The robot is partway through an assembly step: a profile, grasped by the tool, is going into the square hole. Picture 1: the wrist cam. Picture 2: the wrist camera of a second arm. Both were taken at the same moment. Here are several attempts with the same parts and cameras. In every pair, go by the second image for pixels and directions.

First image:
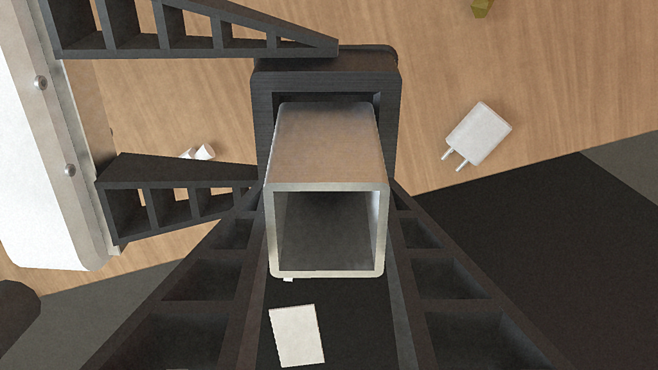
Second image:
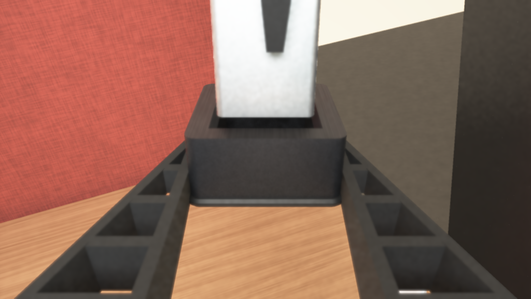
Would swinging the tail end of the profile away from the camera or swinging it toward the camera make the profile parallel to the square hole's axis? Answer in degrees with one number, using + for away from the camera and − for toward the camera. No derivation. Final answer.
0

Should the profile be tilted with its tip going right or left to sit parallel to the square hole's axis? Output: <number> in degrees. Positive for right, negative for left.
0

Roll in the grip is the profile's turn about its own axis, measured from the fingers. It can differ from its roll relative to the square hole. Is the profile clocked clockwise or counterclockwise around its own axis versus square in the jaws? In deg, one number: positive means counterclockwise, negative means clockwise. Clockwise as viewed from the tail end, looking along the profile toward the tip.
0

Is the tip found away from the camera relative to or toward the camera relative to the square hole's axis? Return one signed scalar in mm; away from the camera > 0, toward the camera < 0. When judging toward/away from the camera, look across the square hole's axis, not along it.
0.0
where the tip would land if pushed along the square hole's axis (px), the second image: [265, 106]
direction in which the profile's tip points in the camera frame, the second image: [0.00, 0.88, 0.48]
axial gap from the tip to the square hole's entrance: 2.7 mm

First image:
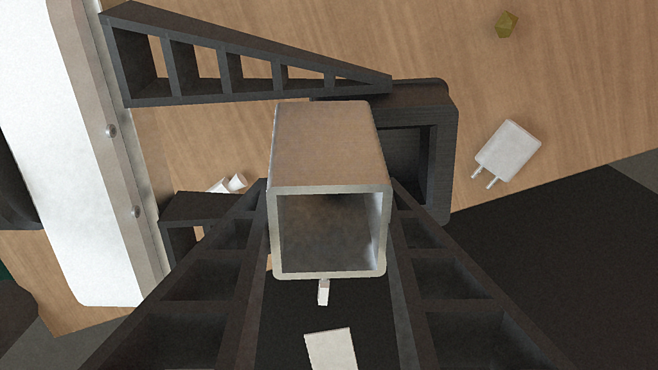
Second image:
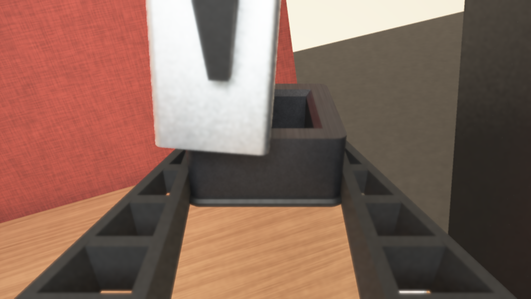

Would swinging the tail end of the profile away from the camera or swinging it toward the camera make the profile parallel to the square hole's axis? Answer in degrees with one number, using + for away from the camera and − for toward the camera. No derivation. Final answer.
-2

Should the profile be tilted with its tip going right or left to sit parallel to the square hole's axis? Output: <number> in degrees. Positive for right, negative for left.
4

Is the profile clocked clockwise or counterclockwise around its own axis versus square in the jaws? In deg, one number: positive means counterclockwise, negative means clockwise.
0

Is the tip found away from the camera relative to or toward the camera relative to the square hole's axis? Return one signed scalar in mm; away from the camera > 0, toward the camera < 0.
-19.9
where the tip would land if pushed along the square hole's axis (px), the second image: [220, 133]
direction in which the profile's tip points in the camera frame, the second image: [-0.06, 0.89, 0.44]
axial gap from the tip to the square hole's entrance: 1.6 mm

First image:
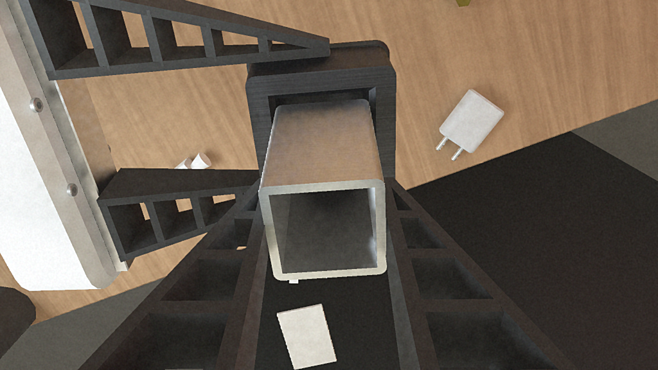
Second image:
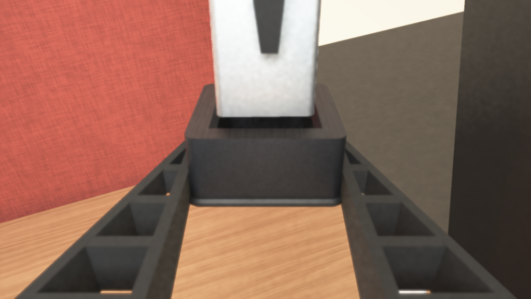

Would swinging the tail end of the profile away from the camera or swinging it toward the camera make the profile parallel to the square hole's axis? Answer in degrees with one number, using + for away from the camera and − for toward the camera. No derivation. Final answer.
3

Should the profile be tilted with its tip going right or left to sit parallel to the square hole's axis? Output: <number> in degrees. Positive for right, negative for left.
0

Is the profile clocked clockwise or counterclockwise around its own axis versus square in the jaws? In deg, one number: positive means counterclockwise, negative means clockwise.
5

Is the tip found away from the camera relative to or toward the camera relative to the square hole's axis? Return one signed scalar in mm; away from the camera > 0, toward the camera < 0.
-0.1
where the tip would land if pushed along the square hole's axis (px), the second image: [264, 106]
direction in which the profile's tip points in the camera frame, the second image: [0.00, 0.85, 0.52]
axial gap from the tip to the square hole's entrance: 3.7 mm

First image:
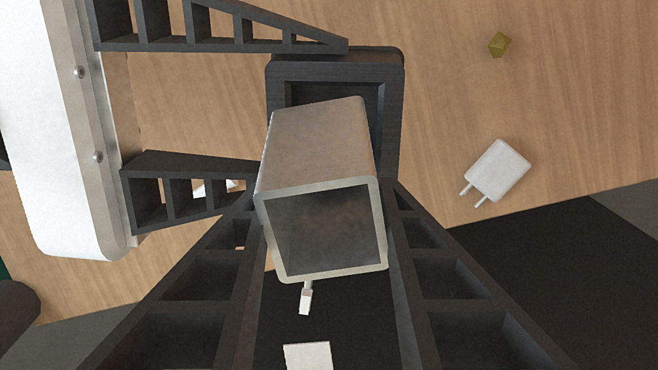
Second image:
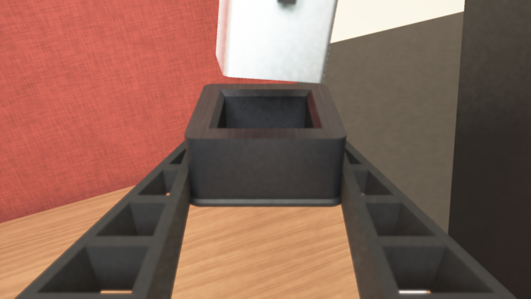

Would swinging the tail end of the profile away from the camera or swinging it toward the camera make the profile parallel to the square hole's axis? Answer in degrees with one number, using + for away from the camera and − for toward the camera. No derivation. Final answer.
-4

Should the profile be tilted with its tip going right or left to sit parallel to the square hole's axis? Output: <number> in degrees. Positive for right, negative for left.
7

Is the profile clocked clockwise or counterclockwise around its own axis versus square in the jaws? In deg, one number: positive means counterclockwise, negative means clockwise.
10

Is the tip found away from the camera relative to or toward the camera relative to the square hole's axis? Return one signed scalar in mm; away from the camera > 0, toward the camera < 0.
-2.3
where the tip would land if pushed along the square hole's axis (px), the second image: [265, 109]
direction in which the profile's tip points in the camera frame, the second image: [-0.12, 0.90, 0.41]
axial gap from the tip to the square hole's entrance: 14.5 mm

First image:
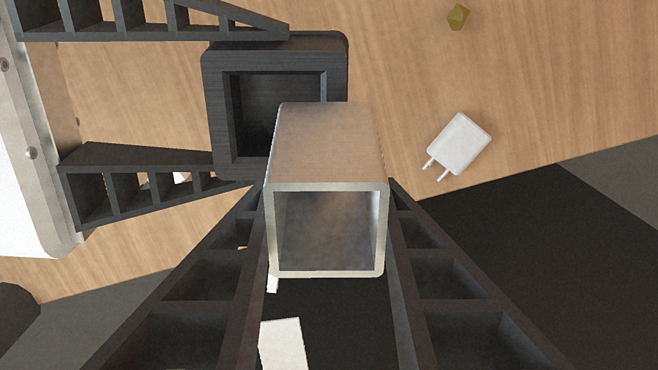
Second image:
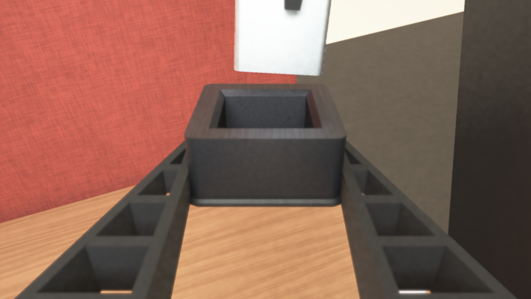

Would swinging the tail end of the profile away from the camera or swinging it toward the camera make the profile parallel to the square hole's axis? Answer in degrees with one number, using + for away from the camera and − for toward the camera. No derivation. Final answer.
0

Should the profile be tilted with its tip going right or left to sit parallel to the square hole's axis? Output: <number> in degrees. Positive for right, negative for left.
3

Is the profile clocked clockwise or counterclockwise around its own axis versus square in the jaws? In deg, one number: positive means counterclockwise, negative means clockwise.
0

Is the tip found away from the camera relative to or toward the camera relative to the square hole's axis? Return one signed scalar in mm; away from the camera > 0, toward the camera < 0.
17.3
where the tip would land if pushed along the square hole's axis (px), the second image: [276, 89]
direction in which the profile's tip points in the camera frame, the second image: [-0.06, 0.88, 0.47]
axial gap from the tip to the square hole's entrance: 10.9 mm
